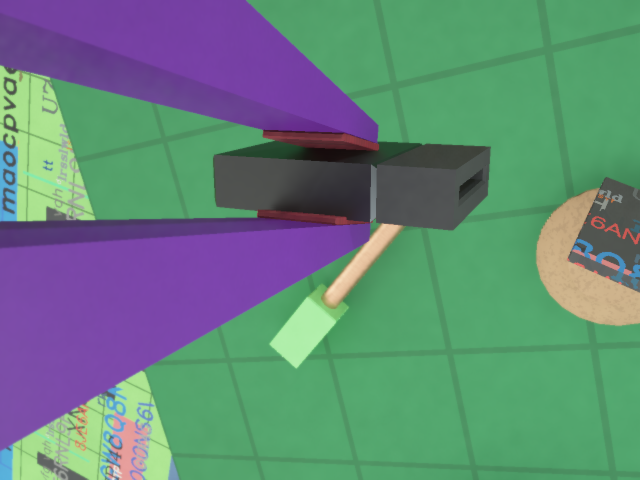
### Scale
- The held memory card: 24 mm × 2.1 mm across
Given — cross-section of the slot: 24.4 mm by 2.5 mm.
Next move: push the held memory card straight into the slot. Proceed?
No. Tilt the held memory card's tail end 19° up in the image, pivoting on its leading end. Twist it 21° clockwise, as seen from its tail end. Shift the held memory card 4.0 mm up in the image and 7.5 mm away from the camera. Then slide it straight in.
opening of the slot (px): (473,184)
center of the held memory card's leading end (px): (587,215)
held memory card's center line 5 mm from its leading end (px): (617,227)
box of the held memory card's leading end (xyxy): [566, 176, 605, 260]
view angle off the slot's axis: 79°
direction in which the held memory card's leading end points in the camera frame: [-0.85, -0.42, 0.33]
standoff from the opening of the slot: 20.4 mm
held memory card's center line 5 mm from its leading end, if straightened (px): (620,218)
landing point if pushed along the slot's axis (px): (464,205)
